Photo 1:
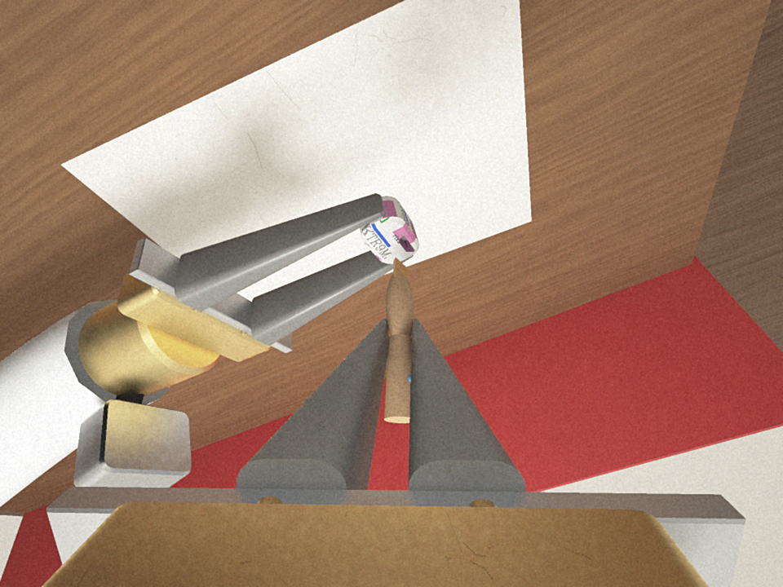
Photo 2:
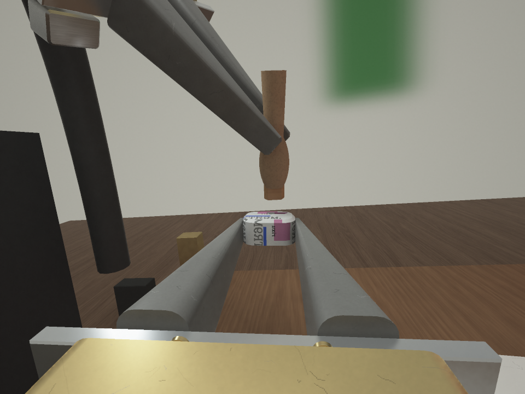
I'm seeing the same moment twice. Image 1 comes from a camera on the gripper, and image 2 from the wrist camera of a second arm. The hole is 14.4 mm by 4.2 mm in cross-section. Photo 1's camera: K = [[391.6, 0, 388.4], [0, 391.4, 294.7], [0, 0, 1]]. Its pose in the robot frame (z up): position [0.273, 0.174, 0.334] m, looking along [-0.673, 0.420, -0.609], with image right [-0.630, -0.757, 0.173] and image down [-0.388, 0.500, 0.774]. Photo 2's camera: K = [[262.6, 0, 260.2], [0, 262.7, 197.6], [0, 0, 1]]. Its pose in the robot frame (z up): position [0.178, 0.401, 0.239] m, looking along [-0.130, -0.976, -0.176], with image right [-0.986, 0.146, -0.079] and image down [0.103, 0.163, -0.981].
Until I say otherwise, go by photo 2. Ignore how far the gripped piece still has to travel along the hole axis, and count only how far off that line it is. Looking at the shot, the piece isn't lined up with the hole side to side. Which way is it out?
Left
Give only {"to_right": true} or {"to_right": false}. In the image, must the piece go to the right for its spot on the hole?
{"to_right": true}
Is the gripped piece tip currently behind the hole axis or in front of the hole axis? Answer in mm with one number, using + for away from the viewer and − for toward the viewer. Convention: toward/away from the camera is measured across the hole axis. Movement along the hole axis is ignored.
-5.0
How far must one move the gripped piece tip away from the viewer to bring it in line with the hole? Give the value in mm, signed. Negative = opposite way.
+5.0
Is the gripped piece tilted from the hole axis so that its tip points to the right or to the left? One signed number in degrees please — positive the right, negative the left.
0
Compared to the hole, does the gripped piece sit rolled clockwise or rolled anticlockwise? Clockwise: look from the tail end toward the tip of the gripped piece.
anticlockwise
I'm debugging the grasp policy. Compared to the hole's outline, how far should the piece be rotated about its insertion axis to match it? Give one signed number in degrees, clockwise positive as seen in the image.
7°
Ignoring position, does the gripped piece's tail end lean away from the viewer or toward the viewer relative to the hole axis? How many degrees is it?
13° toward
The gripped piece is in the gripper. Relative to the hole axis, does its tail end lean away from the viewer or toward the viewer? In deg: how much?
13° toward
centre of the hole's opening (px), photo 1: (406,245)
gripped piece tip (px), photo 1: (400,263)
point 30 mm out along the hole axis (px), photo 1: (420,294)
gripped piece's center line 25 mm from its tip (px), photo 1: (400,310)
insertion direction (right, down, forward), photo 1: [-0.19, -0.81, 0.56]
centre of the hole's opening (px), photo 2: (277,213)
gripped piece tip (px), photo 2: (274,199)
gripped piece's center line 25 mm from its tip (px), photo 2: (274,160)
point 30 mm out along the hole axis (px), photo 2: (276,167)
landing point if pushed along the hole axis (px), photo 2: (274,215)
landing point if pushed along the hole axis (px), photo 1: (395,247)
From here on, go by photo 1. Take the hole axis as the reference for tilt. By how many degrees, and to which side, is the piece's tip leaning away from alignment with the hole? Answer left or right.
12 degrees, right
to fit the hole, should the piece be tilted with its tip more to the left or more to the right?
left
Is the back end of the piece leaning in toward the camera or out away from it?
away
